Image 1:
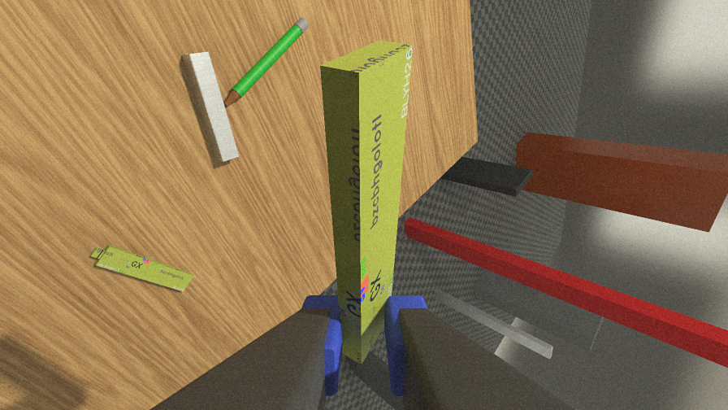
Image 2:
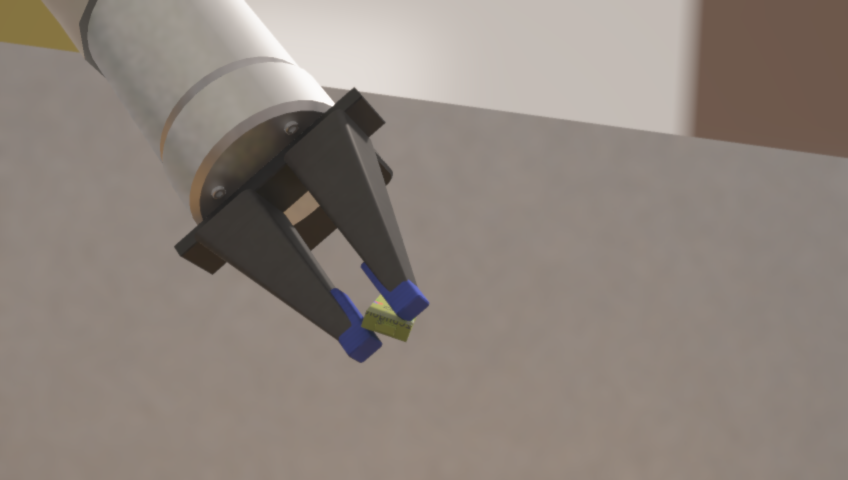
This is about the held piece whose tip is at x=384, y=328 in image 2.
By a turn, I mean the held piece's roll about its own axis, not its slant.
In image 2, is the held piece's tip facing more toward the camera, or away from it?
toward
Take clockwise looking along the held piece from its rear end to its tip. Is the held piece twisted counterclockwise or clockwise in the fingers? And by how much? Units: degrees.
30° clockwise
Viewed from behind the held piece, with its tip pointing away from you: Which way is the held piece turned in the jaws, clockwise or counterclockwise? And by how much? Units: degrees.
30° clockwise
